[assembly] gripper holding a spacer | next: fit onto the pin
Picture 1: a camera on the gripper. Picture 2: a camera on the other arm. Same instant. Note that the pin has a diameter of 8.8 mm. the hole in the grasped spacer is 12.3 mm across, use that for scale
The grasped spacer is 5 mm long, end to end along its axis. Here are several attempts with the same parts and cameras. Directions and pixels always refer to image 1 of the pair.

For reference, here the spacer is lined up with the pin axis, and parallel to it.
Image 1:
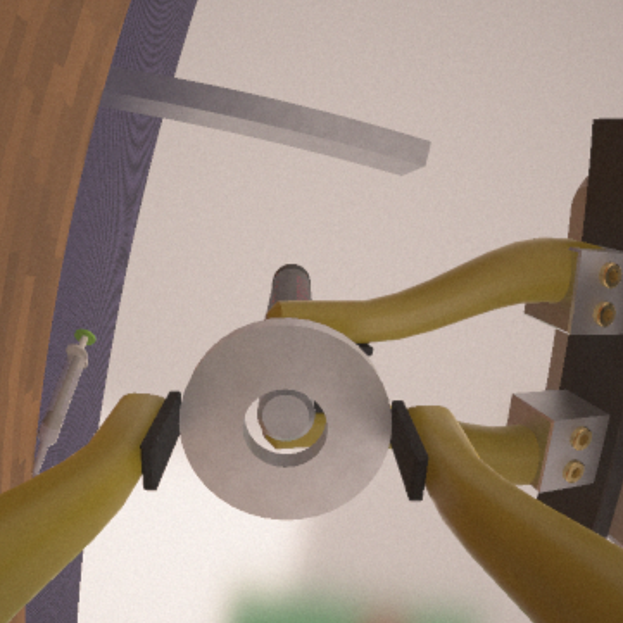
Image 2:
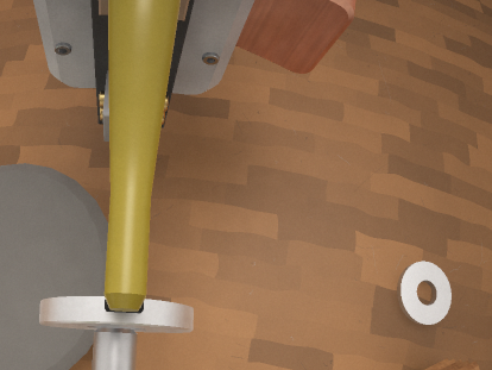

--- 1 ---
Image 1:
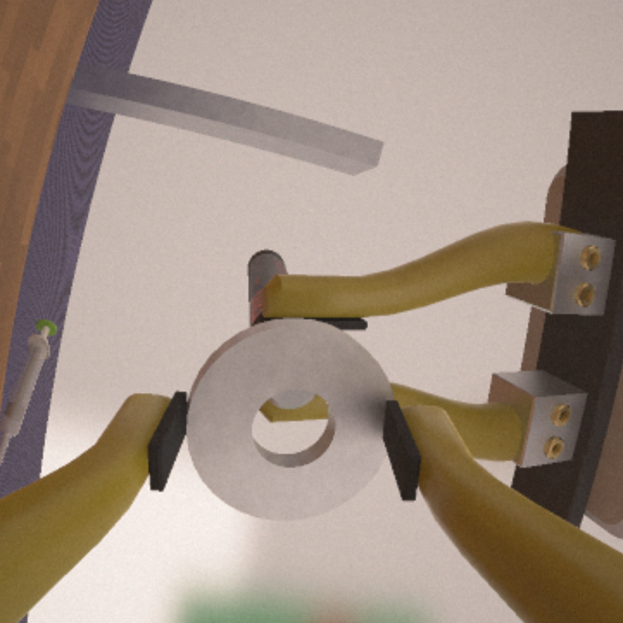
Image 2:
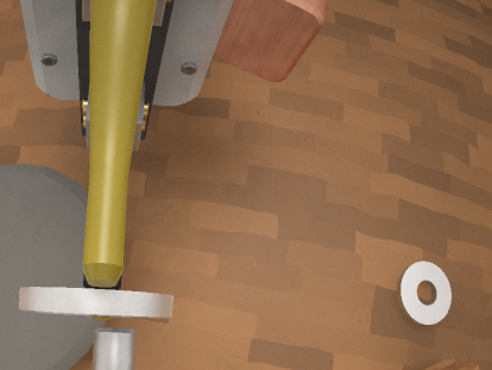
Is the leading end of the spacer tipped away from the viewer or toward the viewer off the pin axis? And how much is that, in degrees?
Toward, 1°
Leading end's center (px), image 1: (288, 417)
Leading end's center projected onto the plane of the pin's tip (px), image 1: (287, 410)

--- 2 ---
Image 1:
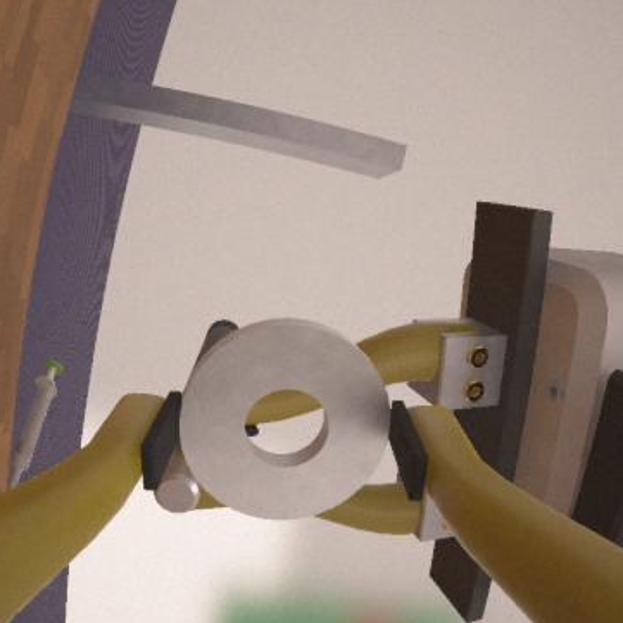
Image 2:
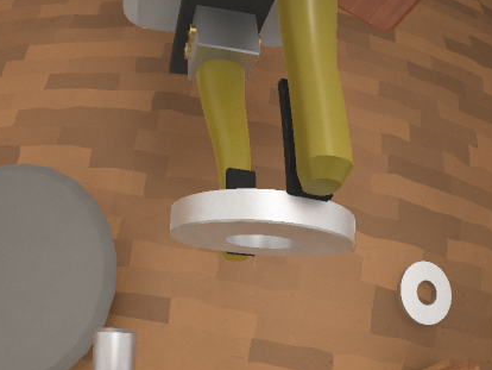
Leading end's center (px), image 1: (283, 417)
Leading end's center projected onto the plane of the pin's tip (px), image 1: (282, 383)

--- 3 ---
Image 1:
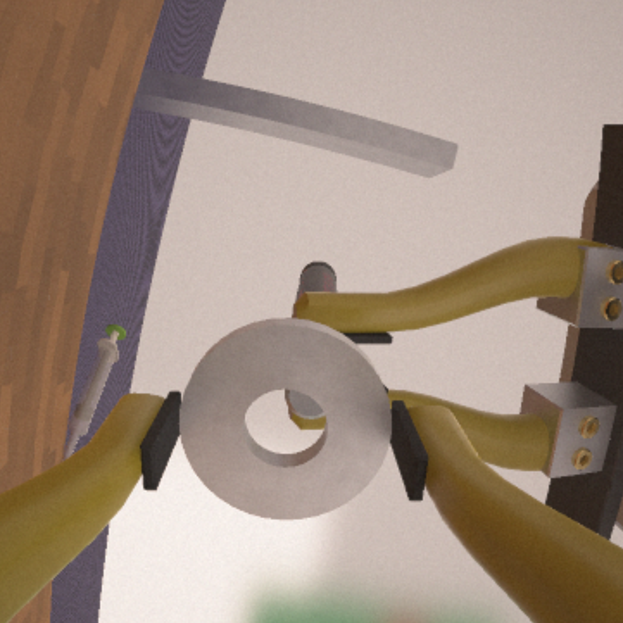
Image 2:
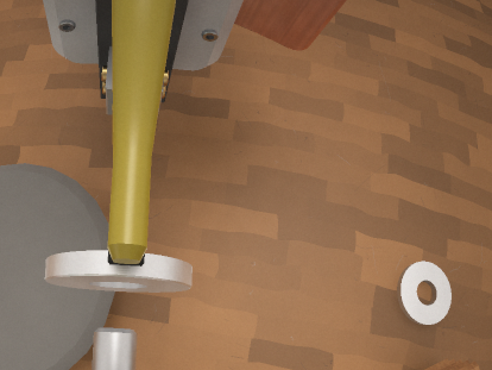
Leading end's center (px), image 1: (285, 417)
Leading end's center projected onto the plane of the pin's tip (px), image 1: (289, 395)

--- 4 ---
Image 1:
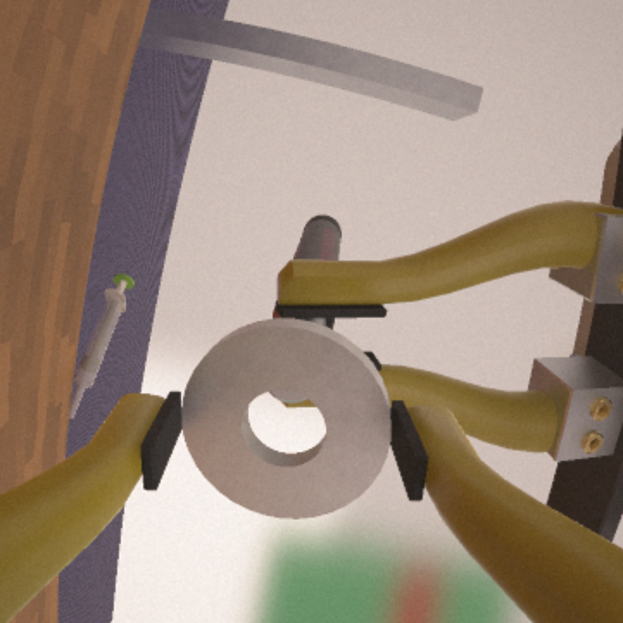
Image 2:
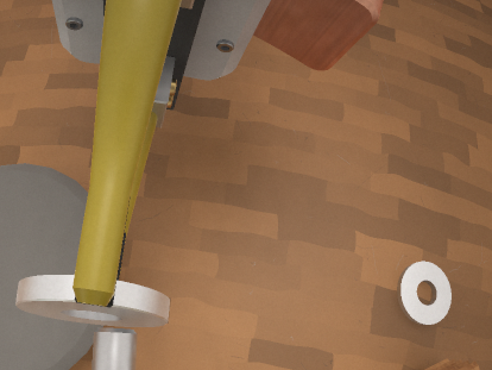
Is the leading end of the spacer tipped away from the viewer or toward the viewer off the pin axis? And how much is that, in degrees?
Away, 3°
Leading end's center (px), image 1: (288, 416)
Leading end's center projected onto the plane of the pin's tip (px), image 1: (289, 409)
